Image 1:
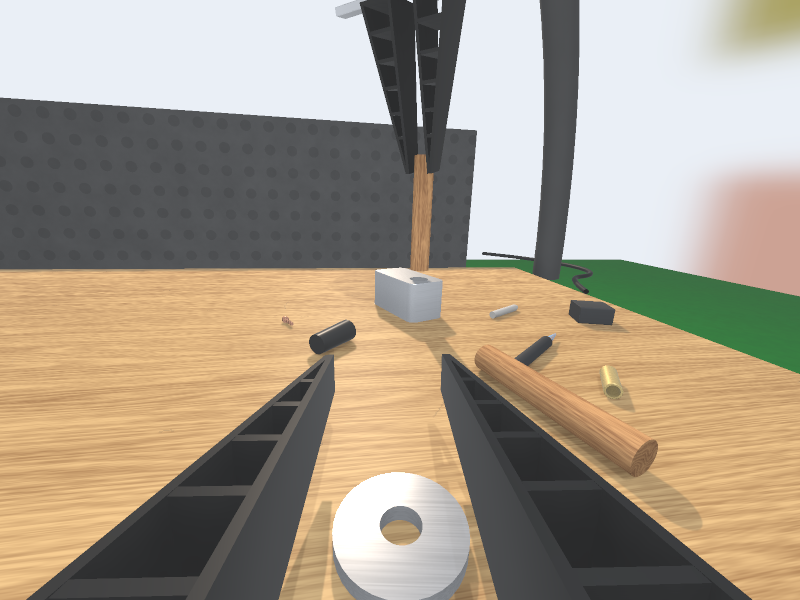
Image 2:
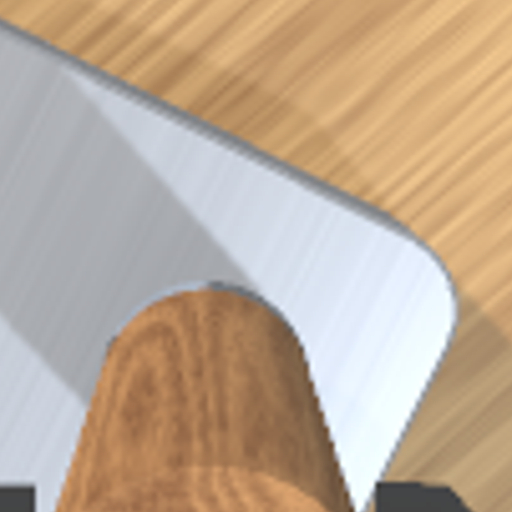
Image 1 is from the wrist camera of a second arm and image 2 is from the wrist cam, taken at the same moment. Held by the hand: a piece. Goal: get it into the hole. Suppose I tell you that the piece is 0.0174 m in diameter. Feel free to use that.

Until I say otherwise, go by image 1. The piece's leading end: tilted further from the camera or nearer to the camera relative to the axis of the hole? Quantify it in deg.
0 deg
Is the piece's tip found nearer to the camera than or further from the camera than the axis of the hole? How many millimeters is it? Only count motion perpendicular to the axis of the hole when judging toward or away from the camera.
0.1 mm further
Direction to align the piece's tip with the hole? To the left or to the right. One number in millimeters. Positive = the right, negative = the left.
-0.1
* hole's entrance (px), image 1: (418, 278)
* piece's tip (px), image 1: (419, 269)
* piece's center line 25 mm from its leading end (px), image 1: (420, 243)
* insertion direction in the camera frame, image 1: [-0.03, 0.96, 0.26]
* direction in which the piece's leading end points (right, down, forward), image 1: [-0.03, 0.96, 0.26]
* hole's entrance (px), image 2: (205, 384)
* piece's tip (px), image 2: (205, 395)
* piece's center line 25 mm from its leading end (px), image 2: (205, 436)
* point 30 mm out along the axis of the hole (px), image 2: (205, 431)
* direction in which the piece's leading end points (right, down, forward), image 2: [-0.03, 0.03, 1.00]
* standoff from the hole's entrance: 9.1 mm
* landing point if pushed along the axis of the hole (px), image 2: (205, 382)
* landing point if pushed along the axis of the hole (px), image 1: (418, 278)
